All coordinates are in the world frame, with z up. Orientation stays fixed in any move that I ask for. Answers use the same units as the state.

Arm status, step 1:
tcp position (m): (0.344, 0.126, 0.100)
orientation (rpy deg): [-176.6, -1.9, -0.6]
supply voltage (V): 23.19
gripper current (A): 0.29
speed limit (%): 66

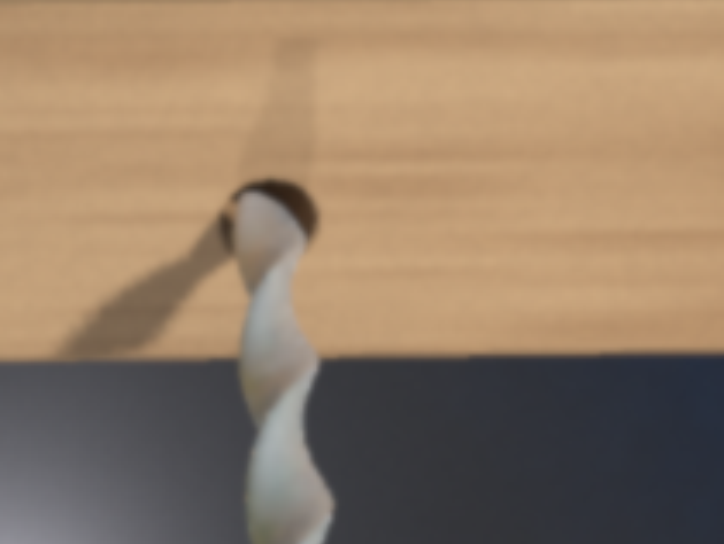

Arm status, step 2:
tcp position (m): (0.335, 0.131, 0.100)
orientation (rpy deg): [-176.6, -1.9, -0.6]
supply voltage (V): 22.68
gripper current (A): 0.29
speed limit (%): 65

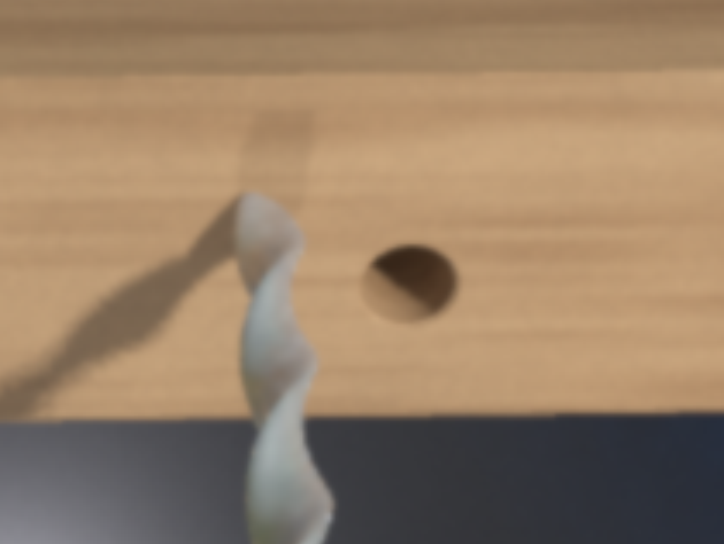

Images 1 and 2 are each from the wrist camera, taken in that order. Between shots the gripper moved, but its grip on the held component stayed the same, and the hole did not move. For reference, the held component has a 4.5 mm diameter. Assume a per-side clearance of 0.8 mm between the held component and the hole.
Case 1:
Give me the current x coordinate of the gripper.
0.335 m
